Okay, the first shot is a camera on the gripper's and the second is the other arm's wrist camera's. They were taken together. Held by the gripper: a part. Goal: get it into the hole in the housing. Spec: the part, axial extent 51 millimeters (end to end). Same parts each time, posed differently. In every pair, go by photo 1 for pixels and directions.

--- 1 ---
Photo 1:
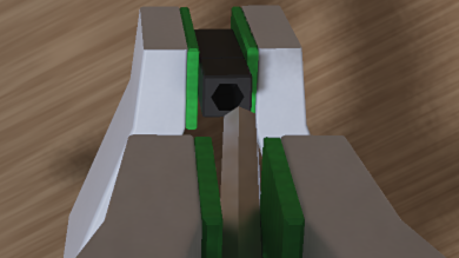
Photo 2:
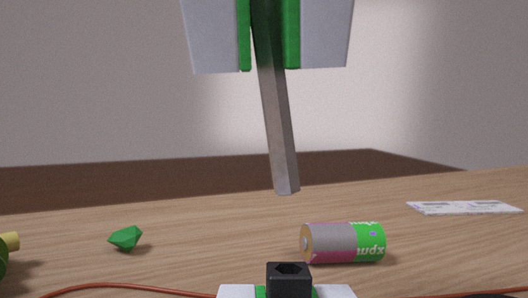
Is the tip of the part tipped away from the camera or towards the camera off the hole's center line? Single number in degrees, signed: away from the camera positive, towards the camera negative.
3
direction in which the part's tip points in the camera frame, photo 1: [0.11, -0.24, 0.97]

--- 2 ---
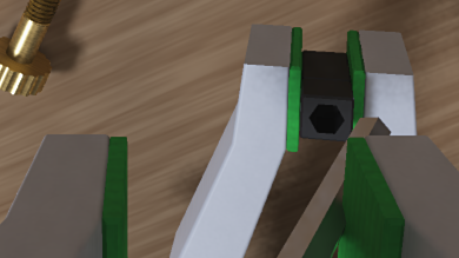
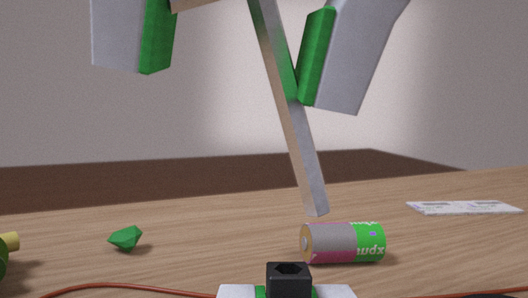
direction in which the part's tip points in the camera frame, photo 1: [0.47, -0.21, 0.86]

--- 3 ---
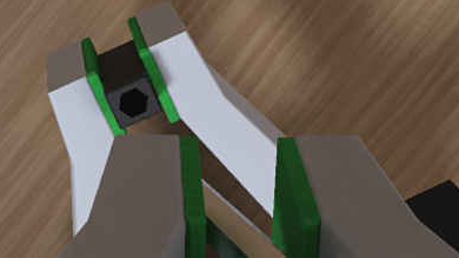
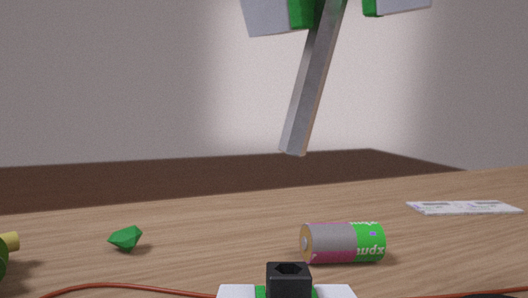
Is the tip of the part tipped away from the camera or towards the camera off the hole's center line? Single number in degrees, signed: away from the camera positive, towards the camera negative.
2
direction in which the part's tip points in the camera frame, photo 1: [-0.33, -0.06, 0.94]

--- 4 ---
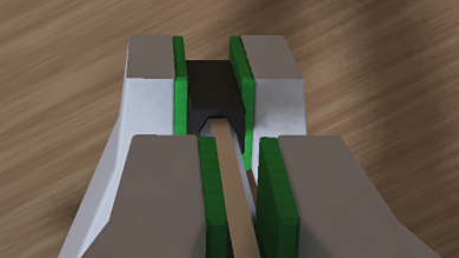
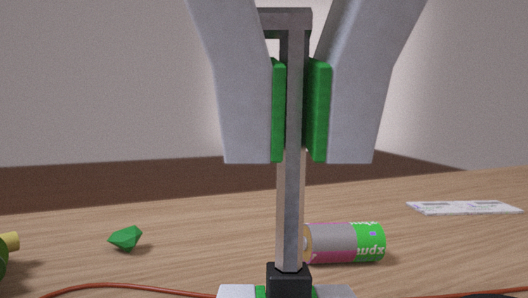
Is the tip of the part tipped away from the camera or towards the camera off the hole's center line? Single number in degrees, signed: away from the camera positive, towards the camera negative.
0
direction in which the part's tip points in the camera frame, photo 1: [0.00, -0.17, 0.99]

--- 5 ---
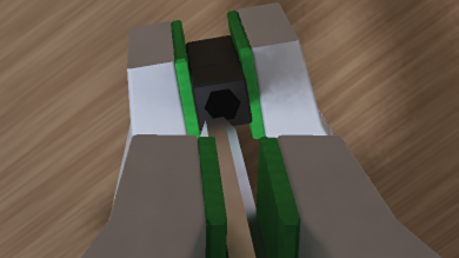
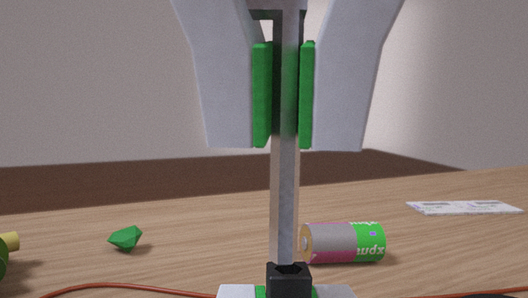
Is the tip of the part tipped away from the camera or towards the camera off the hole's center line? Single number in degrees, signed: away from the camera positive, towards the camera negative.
0
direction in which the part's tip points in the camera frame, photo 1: [0.00, -0.17, 0.99]

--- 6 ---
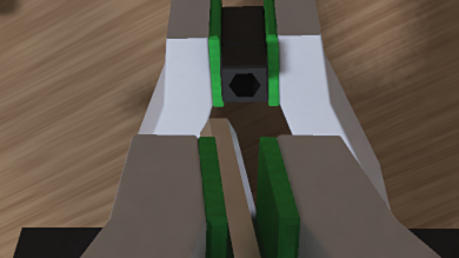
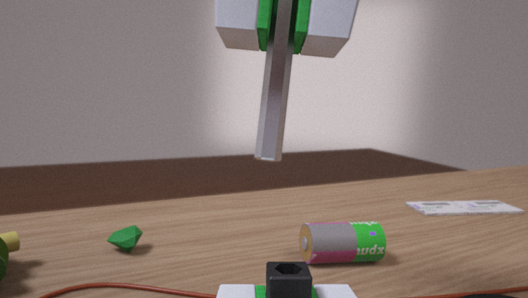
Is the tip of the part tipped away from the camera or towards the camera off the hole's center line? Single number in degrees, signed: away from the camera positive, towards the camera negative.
14
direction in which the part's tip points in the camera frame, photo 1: [0.00, -0.17, 0.99]
